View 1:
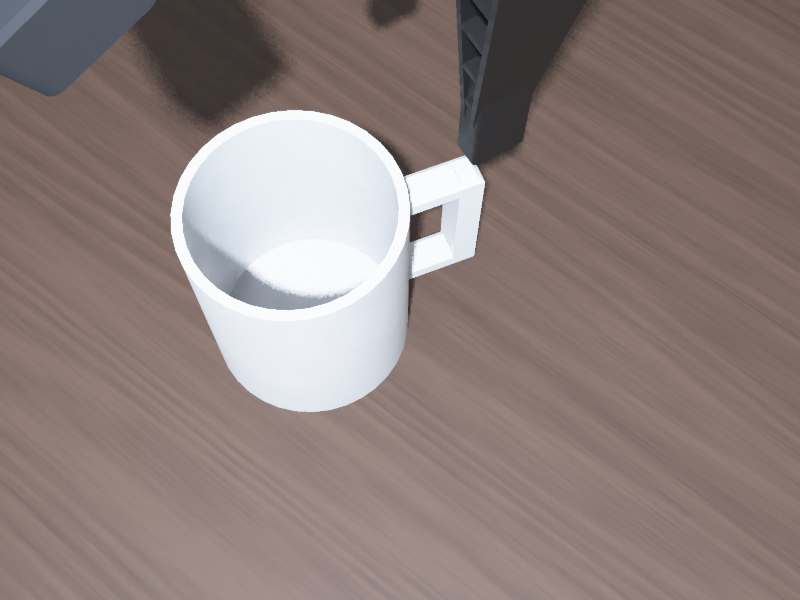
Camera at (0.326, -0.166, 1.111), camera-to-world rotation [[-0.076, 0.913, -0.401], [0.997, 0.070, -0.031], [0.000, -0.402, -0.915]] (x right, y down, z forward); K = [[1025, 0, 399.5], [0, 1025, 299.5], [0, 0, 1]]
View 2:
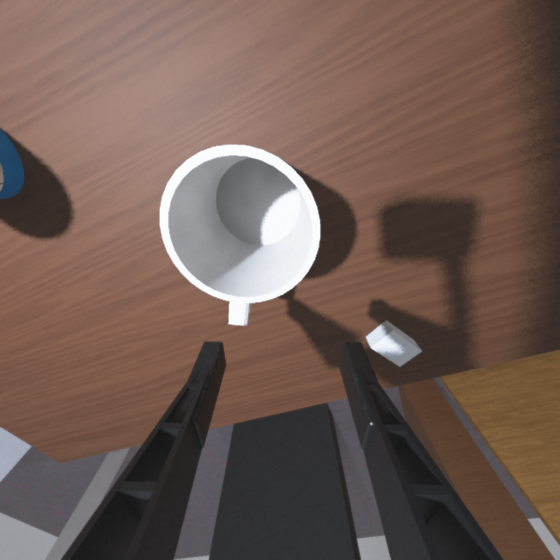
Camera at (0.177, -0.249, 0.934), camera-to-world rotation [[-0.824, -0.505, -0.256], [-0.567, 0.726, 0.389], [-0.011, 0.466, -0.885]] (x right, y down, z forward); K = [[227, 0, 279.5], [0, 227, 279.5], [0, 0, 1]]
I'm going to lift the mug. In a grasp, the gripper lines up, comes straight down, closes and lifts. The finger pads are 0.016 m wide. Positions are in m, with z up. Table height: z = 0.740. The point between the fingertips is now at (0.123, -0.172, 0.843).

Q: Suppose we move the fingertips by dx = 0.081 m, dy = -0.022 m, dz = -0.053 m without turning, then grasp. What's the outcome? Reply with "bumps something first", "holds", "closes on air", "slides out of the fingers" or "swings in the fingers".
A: holds
